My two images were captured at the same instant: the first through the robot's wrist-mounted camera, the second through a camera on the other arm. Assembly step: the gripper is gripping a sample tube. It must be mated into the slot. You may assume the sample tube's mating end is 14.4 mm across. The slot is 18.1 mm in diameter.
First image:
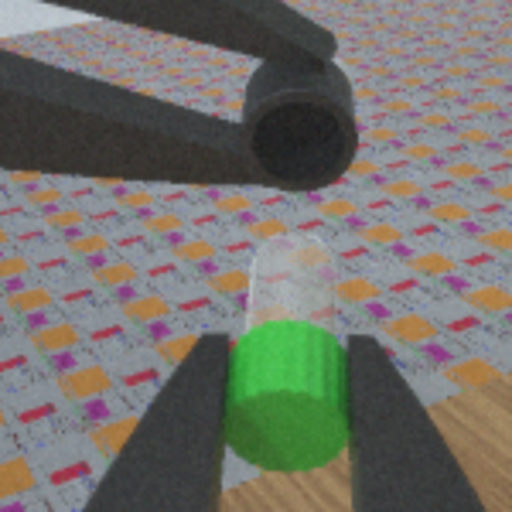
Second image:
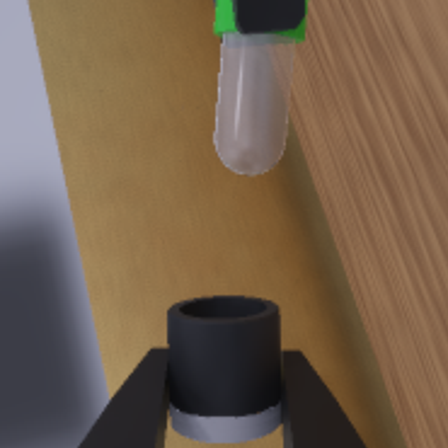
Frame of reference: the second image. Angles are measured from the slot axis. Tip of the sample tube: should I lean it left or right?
Right.
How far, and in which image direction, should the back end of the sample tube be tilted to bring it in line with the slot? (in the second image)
6° to the left
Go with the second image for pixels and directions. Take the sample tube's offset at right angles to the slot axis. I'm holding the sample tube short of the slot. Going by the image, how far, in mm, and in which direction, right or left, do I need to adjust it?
5.4 mm, left
